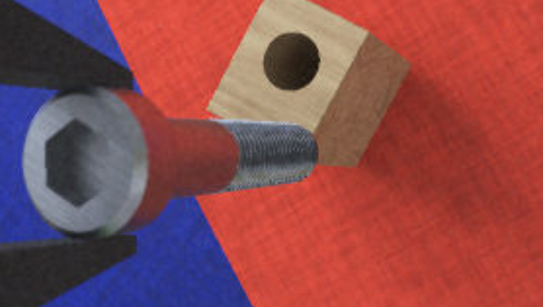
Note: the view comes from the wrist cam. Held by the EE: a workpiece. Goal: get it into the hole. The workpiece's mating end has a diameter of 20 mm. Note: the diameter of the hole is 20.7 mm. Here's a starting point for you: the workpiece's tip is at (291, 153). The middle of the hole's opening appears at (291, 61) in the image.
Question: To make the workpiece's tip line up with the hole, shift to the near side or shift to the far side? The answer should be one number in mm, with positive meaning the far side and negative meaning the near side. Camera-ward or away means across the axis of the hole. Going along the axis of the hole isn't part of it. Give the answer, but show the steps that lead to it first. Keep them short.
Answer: Tip at (291, 153), hole at (291, 61)
Gap along the axis ≈ 9.3 mm
Pushed straight in, it lands at (300, 154)
Its miss has a component of 33.3 px to the near side
Scale that way ≈ 2.76 px/mm
Offset = 33.3 / 2.76 = 12.1 mm
So: +12.1

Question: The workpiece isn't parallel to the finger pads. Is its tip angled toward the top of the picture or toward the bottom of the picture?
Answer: up

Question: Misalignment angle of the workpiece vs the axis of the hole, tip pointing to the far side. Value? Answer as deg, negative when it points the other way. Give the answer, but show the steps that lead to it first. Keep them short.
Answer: If it were straight, the workpiece would be seen about 19° from end-on
It's seen about 21° from end-on
Its tail end leans 21 - 19 = 2° to the far side, so its tip points to the near side
So: -2

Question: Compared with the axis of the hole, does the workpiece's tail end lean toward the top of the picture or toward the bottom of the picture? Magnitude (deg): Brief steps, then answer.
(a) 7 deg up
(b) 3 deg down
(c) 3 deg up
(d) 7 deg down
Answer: Tip at (291, 153)
50 mm back along its center line: (226, 155)
If it were straight, that would be at (232, 147)
The difference has a component of 10.0 px toward the bottom of the picture
At about 3.67 px/mm, that's 10.0 / 3.67 = 2.7 mm
Its tail end leans asin(2.7 / 50) = 3° that way, so its tip points toward the top of the picture
So: b

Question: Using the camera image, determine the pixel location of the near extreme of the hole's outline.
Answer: (318, 68)

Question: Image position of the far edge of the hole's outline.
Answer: (264, 54)

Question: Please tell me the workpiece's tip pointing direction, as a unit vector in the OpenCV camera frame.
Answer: [0.30, -0.09, 0.95]
